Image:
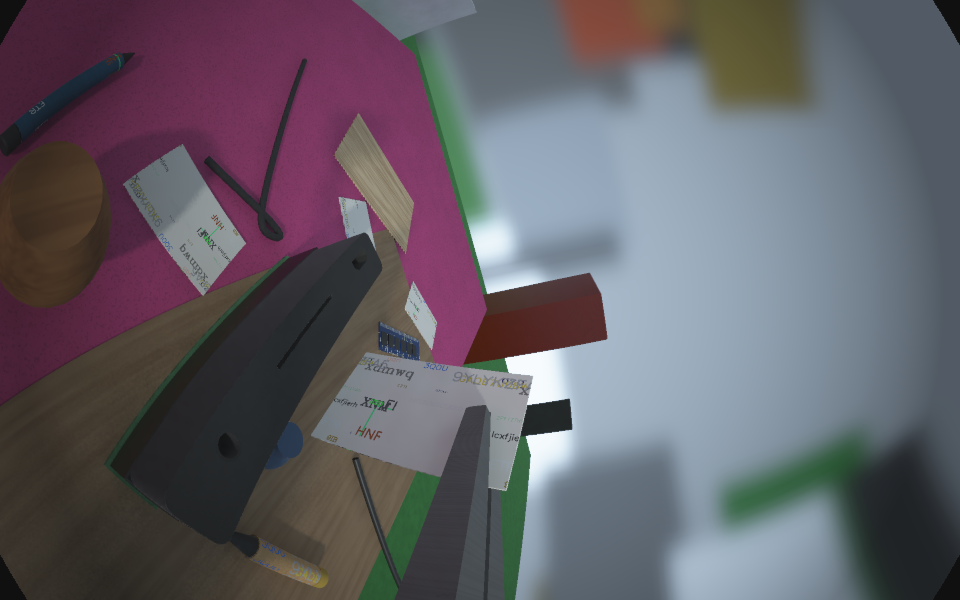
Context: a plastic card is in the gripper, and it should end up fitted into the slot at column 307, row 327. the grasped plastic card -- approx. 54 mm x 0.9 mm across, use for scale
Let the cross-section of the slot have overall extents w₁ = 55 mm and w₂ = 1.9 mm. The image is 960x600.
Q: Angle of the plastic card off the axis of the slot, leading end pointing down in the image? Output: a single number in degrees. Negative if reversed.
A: -15
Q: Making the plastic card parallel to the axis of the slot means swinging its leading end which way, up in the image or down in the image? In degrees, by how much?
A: Down, 15 degrees
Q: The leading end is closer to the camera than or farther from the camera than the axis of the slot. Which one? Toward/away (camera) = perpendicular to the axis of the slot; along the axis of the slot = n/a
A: Farther
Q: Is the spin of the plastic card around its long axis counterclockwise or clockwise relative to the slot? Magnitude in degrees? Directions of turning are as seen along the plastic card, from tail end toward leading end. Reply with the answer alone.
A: Counterclockwise, 1 degree
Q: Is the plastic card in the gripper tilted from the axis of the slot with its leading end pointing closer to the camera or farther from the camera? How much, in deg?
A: Farther, 1 degree
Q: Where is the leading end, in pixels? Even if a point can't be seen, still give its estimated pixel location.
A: [340, 391]
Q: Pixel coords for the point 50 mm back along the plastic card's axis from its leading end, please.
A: [435, 413]
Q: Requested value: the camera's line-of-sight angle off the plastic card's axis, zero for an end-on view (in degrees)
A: 53 degrees
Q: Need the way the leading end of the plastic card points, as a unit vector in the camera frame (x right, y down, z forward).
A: [-0.96, -0.07, 0.28]
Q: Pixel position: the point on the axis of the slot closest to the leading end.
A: [318, 325]
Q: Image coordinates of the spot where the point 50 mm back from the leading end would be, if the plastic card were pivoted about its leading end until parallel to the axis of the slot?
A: [434, 381]
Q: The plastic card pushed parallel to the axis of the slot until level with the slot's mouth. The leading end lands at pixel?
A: [328, 392]
